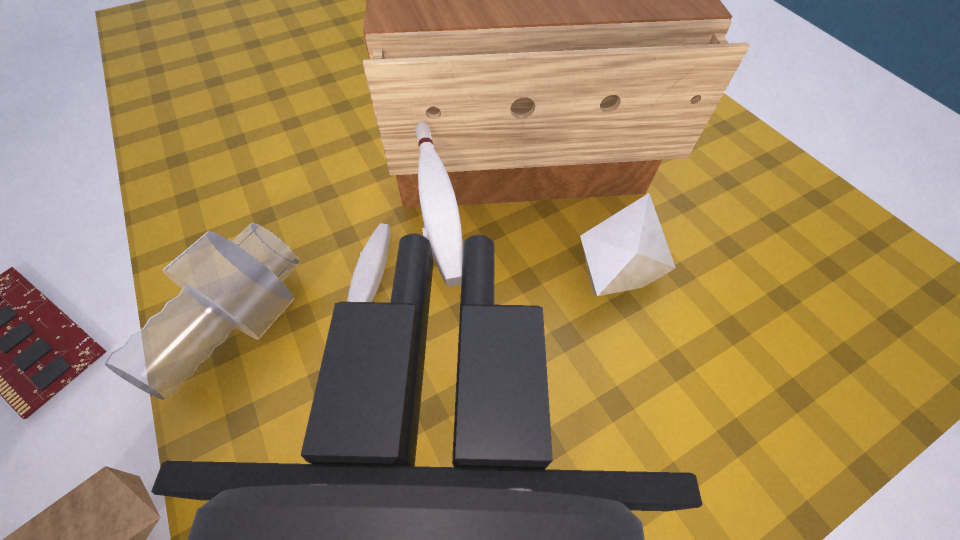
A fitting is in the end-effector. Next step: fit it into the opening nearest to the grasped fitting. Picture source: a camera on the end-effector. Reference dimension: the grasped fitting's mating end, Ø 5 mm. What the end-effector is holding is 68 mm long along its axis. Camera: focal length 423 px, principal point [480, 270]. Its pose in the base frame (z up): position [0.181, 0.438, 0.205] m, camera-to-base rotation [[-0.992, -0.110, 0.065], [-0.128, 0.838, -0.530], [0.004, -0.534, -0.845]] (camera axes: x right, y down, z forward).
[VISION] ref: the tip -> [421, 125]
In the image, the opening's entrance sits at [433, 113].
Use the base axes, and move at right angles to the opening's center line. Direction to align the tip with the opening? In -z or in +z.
+z
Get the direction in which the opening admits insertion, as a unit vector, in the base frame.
[0.21, -0.98, 0.00]
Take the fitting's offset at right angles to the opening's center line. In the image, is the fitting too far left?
Yes
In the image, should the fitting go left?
No
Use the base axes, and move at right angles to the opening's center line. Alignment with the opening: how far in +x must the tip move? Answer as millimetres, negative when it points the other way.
-4.5
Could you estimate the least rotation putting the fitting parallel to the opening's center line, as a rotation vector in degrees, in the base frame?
[0, 0, -7]
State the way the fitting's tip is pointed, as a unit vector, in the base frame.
[0.33, -0.94, -0.01]
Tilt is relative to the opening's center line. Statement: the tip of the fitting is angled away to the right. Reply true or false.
false
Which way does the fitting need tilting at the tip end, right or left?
Right
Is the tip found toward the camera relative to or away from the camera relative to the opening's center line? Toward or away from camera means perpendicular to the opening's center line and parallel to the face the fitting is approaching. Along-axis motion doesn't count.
Away
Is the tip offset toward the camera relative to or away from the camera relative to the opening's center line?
Away
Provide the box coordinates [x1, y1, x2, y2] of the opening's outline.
[426, 106, 441, 119]
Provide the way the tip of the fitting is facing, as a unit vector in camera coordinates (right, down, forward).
[-0.21, -0.82, 0.53]
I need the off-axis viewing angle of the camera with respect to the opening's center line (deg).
37
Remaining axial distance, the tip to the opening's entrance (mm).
1.9 mm
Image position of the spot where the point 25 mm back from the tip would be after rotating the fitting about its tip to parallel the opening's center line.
[422, 175]
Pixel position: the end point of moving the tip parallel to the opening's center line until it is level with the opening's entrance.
[421, 121]
